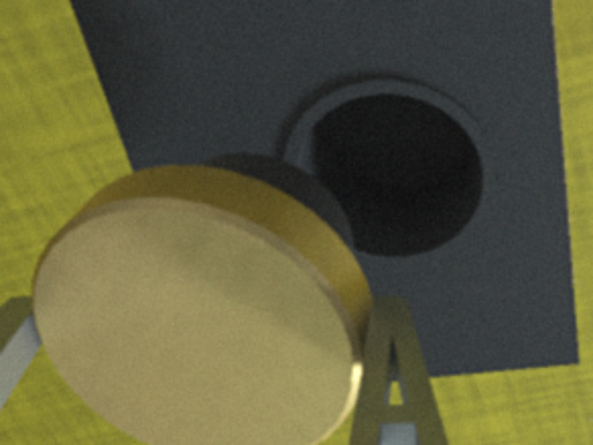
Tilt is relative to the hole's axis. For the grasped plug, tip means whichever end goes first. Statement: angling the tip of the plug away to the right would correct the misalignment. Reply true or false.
false
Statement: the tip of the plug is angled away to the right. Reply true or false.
true
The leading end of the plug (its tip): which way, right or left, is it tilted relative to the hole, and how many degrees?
Right, 6.5°
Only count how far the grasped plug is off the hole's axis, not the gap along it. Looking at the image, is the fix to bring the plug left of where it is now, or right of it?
The fix is to bring it right.
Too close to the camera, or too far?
Too far.
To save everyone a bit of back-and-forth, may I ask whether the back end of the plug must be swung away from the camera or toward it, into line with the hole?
Toward
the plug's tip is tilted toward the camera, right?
yes
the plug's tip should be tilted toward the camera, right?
no
